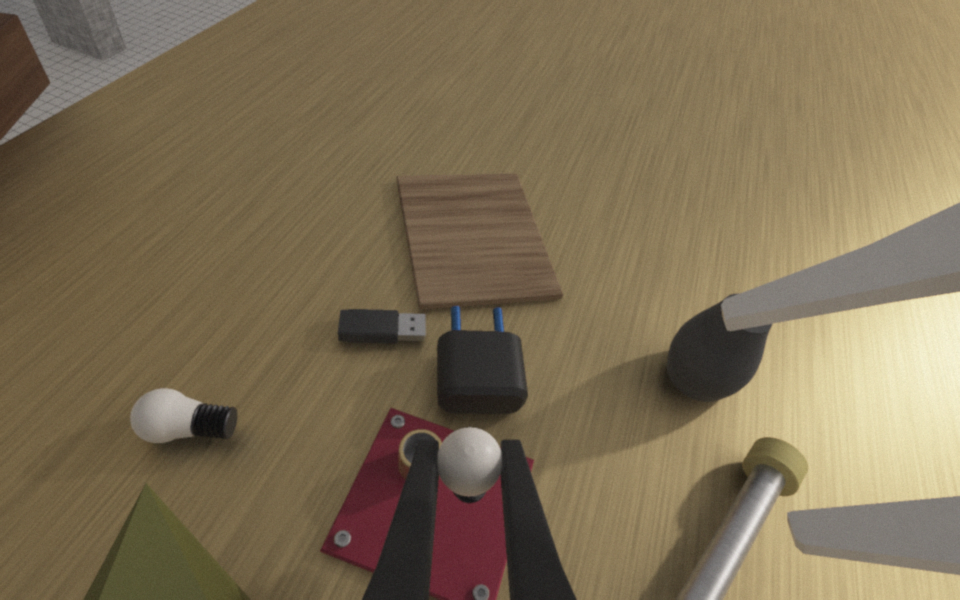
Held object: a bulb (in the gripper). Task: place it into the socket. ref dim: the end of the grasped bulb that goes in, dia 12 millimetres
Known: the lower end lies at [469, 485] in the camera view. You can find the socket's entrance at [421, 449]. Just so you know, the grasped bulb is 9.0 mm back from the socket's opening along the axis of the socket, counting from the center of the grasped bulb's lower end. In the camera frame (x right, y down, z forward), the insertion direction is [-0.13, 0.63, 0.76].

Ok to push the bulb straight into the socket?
Not yet. Tilt the bulb's tail end 6 degrees to the right and 6 degrees away from the viewer, pivoting on its lower end. Move the bulb 18.8 mm to the left and 13.0 mm away from the viewer. Then guide it straight in.
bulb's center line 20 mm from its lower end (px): [469, 466]
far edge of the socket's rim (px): [425, 432]
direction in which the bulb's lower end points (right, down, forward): [-0.01, 0.57, 0.82]
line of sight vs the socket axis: 25 degrees
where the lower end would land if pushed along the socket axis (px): [466, 495]
